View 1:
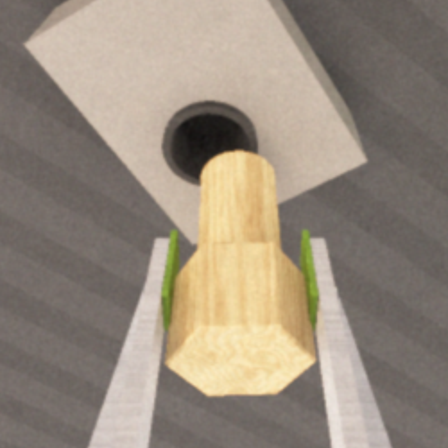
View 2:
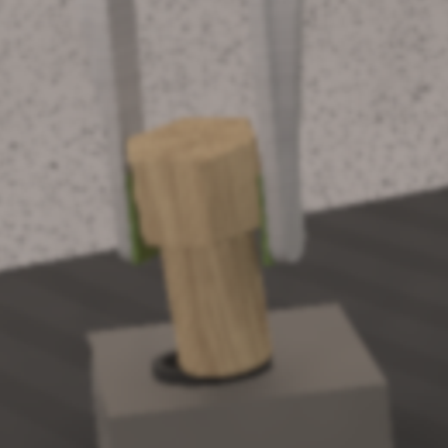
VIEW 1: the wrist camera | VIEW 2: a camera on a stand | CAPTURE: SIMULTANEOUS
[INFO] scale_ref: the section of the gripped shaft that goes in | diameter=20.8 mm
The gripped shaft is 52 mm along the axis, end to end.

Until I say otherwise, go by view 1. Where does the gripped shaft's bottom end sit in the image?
(238, 178)
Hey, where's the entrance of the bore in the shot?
(210, 148)
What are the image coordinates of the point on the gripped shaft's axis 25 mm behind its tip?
(239, 252)
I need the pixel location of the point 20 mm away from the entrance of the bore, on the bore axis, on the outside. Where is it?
(206, 193)
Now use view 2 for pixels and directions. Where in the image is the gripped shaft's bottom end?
(226, 356)
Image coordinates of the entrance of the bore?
(211, 356)
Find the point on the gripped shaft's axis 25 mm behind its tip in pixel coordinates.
(209, 252)
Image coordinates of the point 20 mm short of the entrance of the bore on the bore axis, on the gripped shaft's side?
(203, 271)
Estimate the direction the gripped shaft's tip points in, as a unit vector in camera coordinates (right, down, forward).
[0.13, 0.96, 0.27]
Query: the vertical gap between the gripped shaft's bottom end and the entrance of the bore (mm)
3
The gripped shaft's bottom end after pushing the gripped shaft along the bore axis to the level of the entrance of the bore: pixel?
(227, 367)
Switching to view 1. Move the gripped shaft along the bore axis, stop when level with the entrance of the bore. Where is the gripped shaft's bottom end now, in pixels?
(238, 172)
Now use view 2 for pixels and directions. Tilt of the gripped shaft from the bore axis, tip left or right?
right
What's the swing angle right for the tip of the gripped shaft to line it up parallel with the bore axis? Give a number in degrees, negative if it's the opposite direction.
-4
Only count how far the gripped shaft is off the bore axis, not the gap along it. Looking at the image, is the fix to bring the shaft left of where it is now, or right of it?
The fix is to bring it left.
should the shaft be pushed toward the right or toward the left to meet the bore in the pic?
toward the left
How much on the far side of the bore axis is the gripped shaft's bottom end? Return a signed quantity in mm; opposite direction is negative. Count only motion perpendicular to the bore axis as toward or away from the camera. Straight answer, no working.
-11
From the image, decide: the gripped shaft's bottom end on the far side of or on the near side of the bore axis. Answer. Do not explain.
near side
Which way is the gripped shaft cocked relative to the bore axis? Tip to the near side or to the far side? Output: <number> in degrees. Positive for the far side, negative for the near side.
9
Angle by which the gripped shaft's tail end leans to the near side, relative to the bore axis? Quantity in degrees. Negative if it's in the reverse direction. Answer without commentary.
9
